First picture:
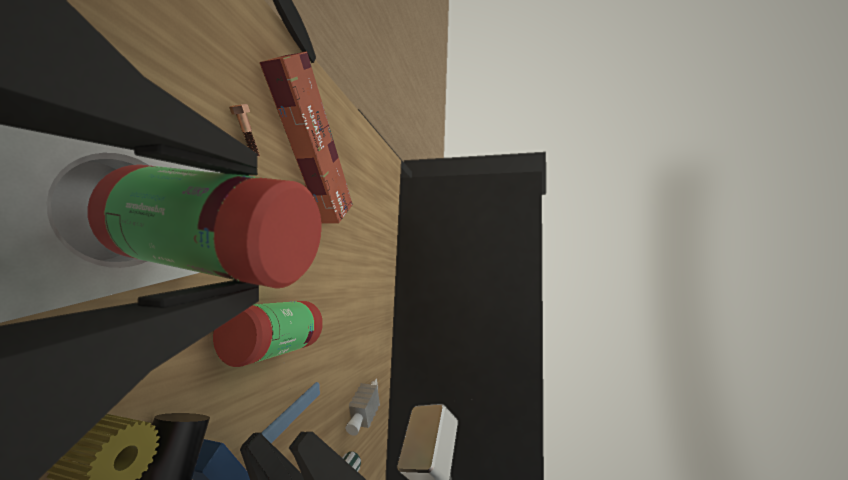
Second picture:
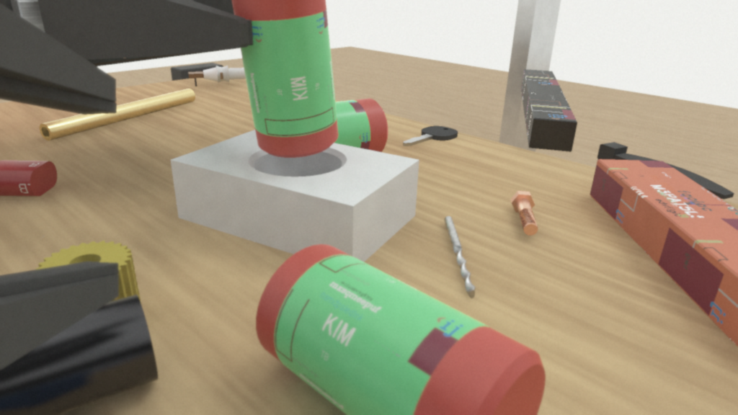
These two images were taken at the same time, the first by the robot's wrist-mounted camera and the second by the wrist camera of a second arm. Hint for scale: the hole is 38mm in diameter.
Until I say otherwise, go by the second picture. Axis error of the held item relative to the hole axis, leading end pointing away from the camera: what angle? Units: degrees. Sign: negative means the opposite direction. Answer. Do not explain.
5
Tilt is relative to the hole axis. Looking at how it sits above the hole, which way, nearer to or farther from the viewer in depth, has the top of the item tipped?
Toward the viewer
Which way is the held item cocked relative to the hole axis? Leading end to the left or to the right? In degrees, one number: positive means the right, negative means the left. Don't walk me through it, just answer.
6
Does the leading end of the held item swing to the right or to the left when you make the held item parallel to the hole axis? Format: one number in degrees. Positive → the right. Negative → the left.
-6
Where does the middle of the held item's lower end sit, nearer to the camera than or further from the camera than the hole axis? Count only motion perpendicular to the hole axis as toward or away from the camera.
Nearer
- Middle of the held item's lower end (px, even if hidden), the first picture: (141, 211)
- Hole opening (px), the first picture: (123, 211)
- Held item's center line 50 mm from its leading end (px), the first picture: (252, 229)
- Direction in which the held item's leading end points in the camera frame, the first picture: [-0.95, -0.14, 0.27]
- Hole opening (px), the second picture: (298, 159)
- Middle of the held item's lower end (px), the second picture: (298, 142)
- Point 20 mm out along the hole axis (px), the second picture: (296, 113)
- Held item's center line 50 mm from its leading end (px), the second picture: (282, 19)
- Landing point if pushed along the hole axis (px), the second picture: (299, 159)
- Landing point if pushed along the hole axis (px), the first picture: (126, 211)
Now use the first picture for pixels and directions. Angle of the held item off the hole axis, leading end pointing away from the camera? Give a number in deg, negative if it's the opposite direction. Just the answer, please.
1
